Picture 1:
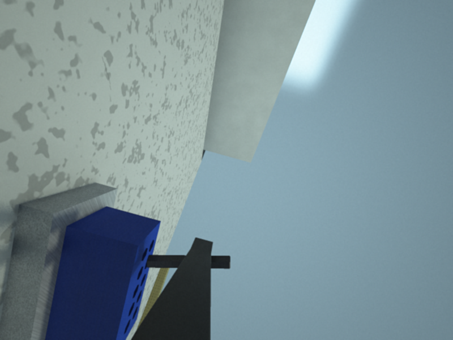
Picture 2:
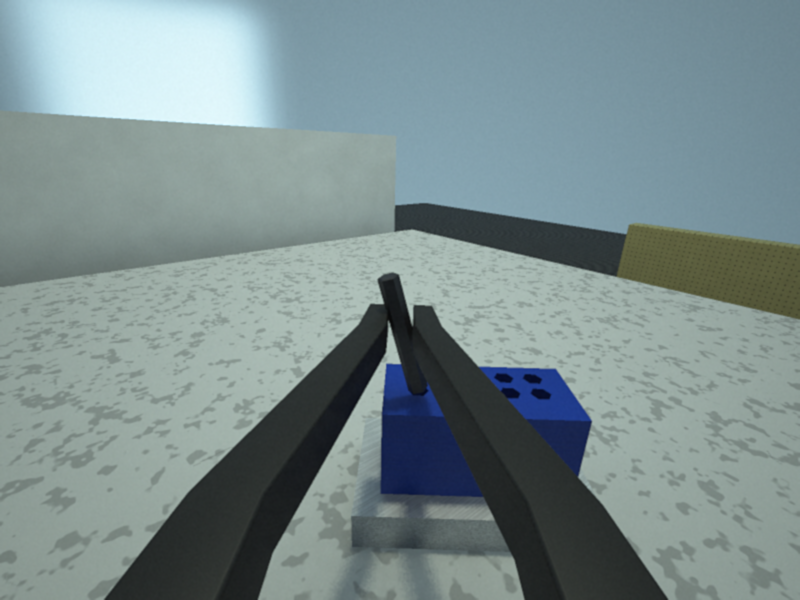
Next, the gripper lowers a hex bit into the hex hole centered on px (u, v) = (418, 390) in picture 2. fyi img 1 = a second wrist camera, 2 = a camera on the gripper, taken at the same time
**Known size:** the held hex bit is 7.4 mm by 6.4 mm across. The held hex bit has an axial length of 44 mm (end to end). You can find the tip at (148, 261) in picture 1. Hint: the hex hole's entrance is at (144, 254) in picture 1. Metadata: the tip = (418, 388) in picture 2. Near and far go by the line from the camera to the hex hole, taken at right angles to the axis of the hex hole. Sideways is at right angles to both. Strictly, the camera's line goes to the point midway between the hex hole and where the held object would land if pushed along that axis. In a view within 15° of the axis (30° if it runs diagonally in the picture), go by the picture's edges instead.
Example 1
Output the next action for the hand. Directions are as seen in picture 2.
Swing the hex bit's rear end 15.4° right, pivoting on its tip. Move the hex bit 6 mm to the far side. Then slide it straight in.
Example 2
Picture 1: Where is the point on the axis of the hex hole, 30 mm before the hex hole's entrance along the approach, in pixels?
(196, 268)
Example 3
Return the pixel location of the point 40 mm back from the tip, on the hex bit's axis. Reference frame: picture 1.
(222, 262)
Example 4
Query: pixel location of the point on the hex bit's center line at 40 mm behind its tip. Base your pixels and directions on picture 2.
(390, 287)
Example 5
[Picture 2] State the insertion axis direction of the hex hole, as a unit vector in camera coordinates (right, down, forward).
[-0.03, 0.93, 0.36]
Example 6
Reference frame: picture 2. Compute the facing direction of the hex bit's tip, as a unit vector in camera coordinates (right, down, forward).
[0.24, 0.91, 0.34]
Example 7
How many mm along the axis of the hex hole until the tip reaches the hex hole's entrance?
4 mm
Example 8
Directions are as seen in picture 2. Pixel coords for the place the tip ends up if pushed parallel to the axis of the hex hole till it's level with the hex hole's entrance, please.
(417, 399)
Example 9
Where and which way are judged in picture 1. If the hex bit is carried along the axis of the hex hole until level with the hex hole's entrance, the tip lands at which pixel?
(140, 259)
